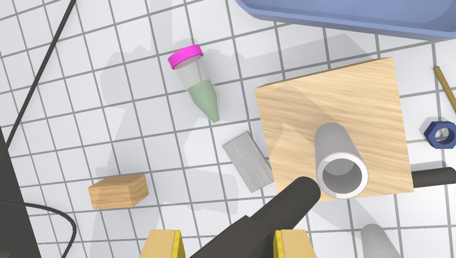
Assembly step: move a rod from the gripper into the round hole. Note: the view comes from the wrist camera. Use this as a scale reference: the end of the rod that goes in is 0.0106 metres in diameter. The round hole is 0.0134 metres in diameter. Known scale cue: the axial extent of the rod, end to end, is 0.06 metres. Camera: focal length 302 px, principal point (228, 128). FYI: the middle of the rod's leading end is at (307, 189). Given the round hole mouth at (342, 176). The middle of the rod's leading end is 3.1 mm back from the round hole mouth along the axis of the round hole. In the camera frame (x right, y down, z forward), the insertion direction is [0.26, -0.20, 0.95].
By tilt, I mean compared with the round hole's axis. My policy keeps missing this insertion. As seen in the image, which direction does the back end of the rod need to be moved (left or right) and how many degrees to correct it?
Right, 22 degrees
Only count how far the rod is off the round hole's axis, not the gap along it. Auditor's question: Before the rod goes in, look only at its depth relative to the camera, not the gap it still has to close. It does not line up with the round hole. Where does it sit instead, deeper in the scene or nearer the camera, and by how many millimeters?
Deeper in the scene, 2.8 mm
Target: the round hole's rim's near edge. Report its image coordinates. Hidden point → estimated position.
(340, 158)
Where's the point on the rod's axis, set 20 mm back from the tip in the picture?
(282, 213)
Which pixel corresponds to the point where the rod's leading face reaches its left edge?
(297, 188)
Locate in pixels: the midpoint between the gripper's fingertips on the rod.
(227, 243)
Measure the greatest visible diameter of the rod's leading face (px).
23
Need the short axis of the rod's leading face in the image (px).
19
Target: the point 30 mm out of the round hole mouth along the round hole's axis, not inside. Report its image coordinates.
(353, 215)
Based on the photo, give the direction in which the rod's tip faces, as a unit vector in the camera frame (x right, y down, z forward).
[0.59, -0.22, 0.77]
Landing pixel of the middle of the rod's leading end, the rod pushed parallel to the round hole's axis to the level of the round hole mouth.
(307, 185)
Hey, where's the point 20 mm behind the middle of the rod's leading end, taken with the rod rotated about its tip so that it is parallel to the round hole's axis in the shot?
(307, 214)
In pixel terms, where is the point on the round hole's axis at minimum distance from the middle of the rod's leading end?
(342, 179)
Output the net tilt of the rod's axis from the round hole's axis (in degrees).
22
